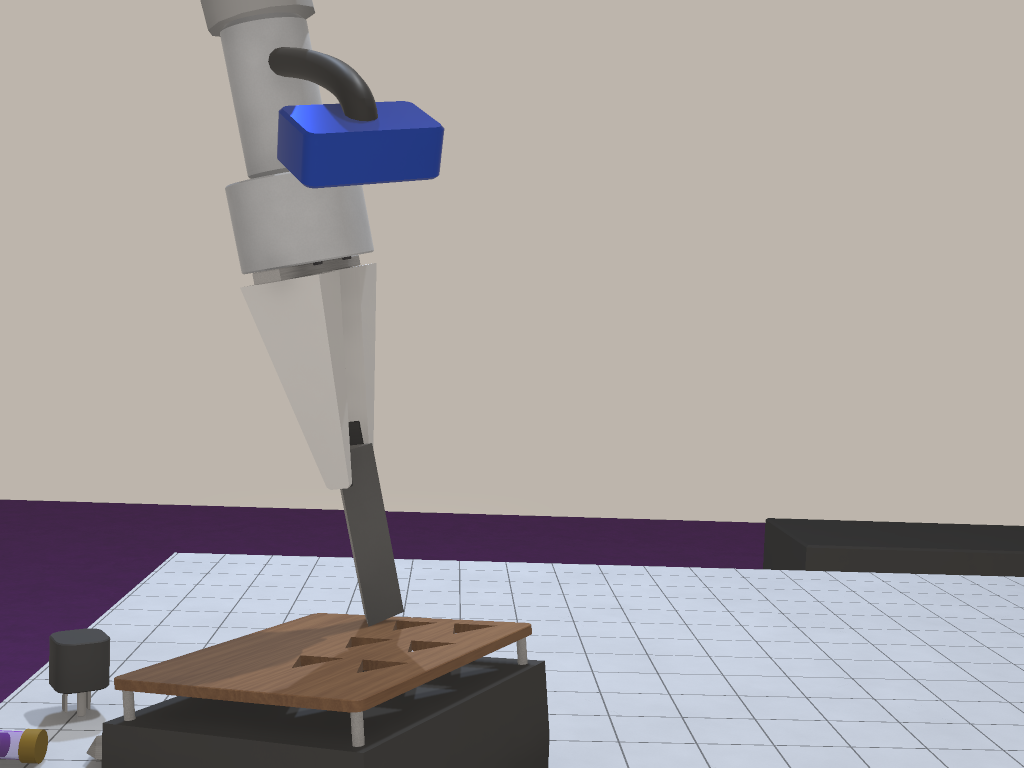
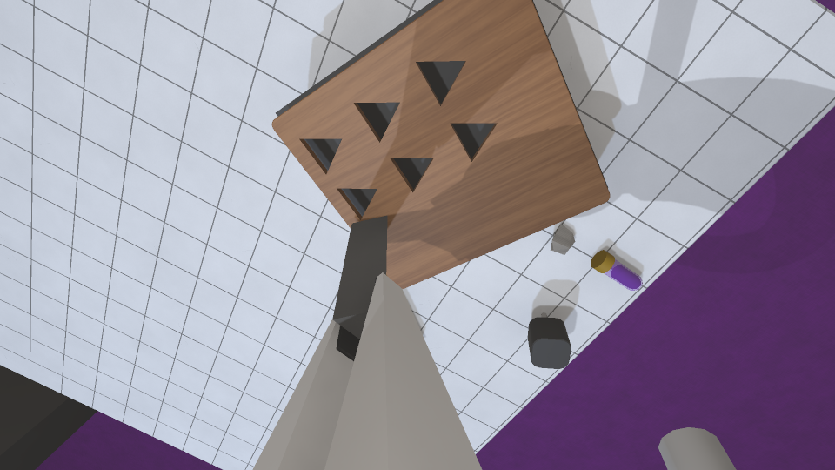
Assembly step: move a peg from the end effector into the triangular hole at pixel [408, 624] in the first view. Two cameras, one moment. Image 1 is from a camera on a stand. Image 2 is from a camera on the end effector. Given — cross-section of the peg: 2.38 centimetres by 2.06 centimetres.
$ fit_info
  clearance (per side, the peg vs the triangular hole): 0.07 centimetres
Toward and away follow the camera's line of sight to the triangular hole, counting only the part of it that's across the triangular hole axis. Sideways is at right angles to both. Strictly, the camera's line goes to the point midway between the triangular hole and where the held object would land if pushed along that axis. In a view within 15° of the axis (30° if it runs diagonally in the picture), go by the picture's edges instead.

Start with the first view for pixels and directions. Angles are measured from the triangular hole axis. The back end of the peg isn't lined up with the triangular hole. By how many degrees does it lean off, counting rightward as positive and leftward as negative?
-7°
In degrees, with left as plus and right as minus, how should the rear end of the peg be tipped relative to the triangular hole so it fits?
-7°
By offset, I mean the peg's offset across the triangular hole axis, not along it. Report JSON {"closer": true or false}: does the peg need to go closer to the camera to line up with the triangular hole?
{"closer": true}
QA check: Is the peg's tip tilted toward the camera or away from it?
The tip is tilted 6° away from the camera.
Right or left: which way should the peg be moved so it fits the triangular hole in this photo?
right
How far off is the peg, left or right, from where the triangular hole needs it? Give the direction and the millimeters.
15.5 mm left
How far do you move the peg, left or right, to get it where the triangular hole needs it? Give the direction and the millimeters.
15.5 mm right
